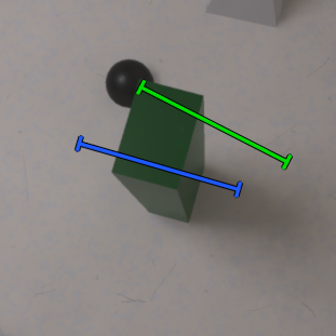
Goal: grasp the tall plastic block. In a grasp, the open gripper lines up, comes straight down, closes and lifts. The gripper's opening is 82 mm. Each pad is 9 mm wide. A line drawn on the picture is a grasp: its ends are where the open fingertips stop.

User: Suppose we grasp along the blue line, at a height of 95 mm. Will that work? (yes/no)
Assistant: yes
